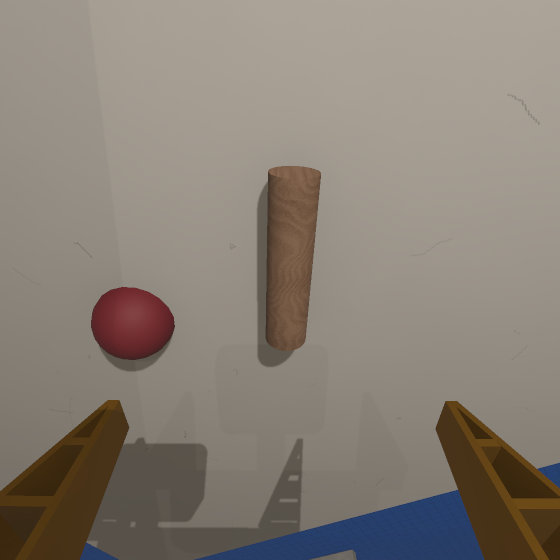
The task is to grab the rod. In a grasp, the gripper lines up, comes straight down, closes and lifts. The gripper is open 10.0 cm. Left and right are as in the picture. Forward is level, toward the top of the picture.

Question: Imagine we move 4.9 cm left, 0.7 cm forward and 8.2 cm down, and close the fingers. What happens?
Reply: A finger hits the rod on the way in.

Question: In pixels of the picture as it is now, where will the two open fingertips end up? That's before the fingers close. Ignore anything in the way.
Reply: (89, 268) and (284, 269)

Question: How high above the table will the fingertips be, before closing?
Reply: 1.2 cm

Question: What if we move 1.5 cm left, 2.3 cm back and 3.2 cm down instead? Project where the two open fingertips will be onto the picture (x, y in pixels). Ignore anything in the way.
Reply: (132, 384) and (363, 384)

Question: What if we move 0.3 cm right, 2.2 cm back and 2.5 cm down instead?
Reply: (166, 397) and (409, 397)

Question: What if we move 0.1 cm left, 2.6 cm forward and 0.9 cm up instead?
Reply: (82, 376) and (472, 377)

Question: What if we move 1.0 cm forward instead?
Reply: (116, 392) and (448, 393)
